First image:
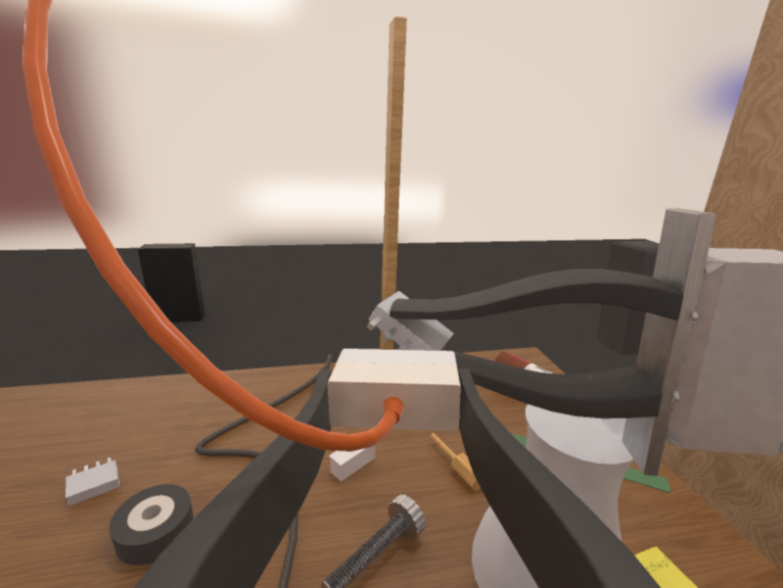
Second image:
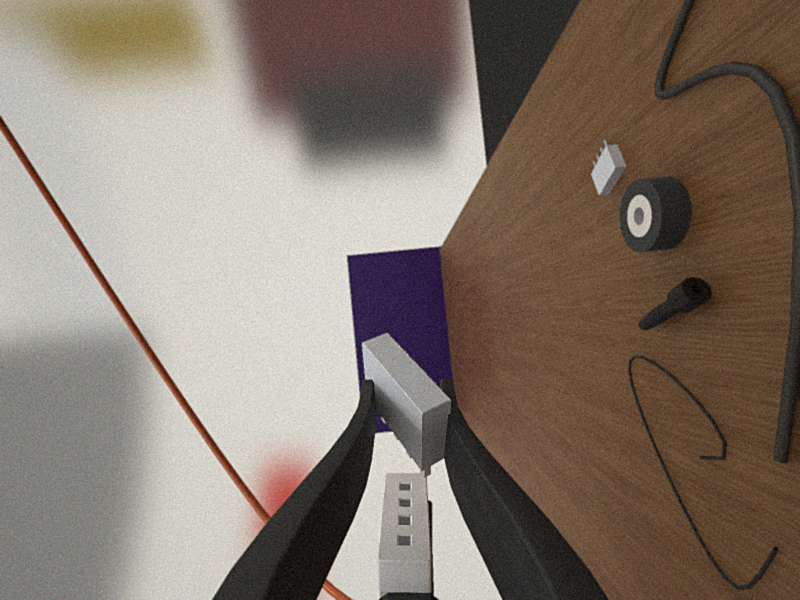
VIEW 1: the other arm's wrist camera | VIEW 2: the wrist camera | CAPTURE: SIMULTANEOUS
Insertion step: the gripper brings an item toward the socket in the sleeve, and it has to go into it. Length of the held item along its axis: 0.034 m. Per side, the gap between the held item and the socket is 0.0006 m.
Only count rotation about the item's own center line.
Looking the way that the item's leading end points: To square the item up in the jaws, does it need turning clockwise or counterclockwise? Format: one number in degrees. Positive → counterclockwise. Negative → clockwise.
-31.8
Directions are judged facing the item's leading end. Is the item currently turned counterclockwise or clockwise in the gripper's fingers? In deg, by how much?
31.8 degrees clockwise
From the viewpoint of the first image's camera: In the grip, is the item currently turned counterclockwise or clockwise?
clockwise
